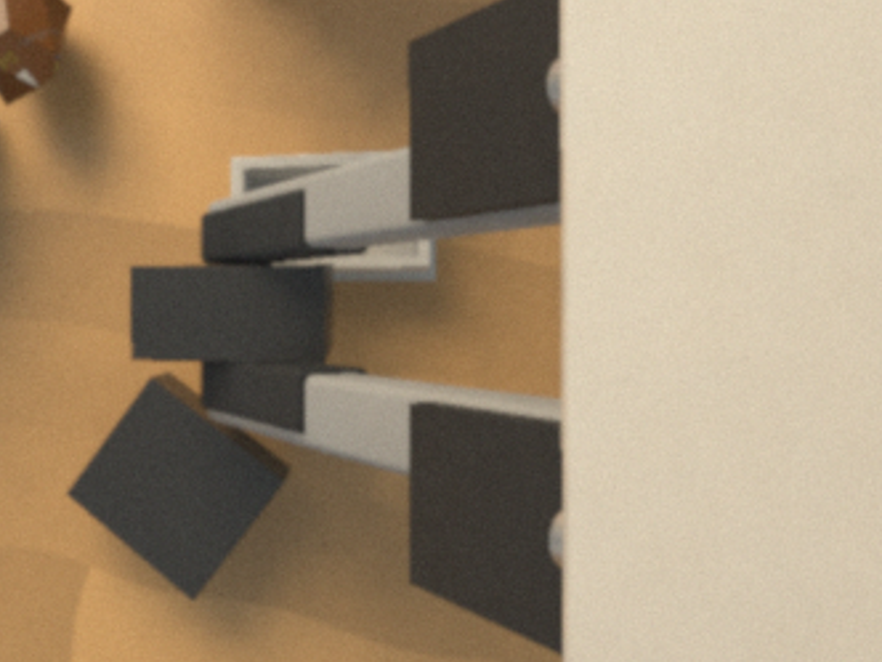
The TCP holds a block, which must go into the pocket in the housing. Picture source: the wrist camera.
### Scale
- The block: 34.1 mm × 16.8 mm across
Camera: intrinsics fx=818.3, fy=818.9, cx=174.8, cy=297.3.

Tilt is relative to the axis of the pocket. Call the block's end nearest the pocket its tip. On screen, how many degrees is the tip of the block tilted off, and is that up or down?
3°, up
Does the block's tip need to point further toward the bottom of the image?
Yes
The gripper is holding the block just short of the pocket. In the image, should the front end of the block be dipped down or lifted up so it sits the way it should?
down
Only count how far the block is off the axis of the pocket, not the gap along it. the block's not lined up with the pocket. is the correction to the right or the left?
to the right
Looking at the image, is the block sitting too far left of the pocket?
Yes
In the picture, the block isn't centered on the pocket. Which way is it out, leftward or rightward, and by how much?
Leftward, 15.9 mm
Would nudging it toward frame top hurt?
No
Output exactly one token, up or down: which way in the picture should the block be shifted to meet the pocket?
up
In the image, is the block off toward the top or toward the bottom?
Bottom
